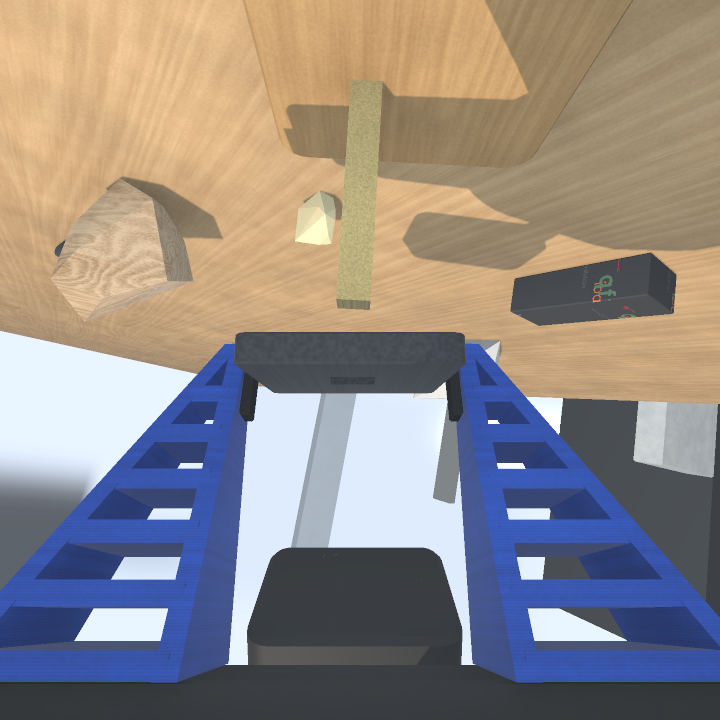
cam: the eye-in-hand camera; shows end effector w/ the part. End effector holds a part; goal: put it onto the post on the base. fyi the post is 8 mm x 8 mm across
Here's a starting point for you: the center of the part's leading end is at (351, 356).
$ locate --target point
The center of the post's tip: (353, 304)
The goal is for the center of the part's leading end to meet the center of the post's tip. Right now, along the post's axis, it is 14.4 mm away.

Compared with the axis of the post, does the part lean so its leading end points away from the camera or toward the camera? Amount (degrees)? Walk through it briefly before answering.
If it were straight, the part would be seen about 81° from end-on
It's seen about 78° from end-on
Its rear end leans 81 - 78 = 3° toward the camera, so its leading end points away from the camera
Final answer: away, 3 deg
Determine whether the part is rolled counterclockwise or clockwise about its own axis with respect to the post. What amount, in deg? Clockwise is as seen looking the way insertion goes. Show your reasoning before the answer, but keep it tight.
Across its leading end, its midline runs from (258, 356) to (445, 356)
Matched to the post, that would run from (258, 356) to (445, 356)
So it's rolled about 0°
Final answer: 0 deg
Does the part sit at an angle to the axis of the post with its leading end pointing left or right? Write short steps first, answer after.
Leading end at (351, 356)
10 mm back along its center line: (351, 403)
If it were straight, that would be at (349, 403)
The difference has a component of 2.6 px right
At about 4.75 px/mm, that's 2.6 / 4.75 = 0.5 mm
Its rear end leans asin(0.5 / 10) = 3° that way, so its leading end points left
Final answer: left
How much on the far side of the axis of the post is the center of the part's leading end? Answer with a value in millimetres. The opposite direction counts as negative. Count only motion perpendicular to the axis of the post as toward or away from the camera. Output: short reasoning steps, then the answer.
Leading end at (351, 356), post at (353, 304)
Gap along the axis ≈ 14.4 mm
Pushed straight on, it lands at (355, 292)
Its miss has a component of 12.7 px toward the camera
Scale that way ≈ 1.26 px/mm
Offset = 12.7 / 1.26 = 10.1 mm
Final answer: -10.1
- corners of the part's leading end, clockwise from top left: (232, 331), (467, 331), (431, 373), (275, 373)
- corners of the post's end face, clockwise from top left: (336, 298), (370, 300), (369, 310), (337, 308)
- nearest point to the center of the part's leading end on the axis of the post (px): (349, 363)
